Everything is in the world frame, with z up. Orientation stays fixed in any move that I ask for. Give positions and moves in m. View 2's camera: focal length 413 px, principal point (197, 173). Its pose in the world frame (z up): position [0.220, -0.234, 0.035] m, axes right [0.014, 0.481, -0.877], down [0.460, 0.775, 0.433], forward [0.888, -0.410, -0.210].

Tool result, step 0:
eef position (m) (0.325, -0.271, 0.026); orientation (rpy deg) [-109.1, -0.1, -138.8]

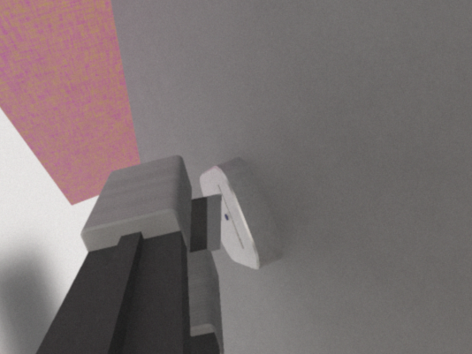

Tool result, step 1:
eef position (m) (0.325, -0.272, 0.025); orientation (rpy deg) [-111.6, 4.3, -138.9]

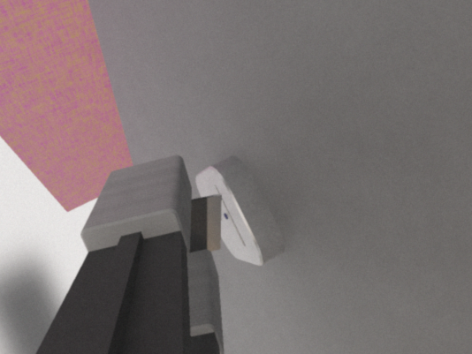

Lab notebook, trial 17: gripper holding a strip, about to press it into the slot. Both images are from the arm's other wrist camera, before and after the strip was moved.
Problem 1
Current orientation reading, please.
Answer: [-111.6, 4.3, -138.9]
